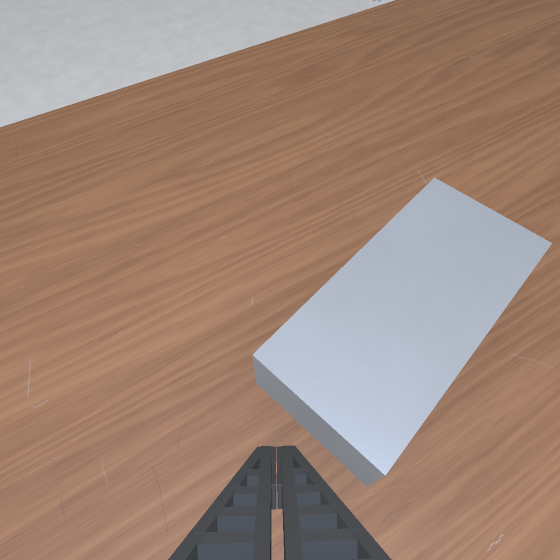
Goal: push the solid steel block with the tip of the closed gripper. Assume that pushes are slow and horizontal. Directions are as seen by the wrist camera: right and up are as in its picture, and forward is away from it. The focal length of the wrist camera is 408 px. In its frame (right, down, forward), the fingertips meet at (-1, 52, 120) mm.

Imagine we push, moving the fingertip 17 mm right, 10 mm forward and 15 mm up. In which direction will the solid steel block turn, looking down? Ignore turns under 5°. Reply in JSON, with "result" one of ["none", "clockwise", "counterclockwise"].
{"result": "none"}

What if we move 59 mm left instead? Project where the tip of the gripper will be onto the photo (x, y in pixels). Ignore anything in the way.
(77, 456)

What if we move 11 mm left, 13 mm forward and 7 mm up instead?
(243, 416)
